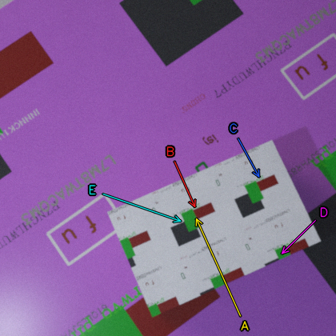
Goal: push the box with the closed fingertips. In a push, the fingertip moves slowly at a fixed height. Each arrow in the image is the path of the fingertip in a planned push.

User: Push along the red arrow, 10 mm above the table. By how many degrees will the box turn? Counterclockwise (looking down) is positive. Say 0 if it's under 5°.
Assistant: 0
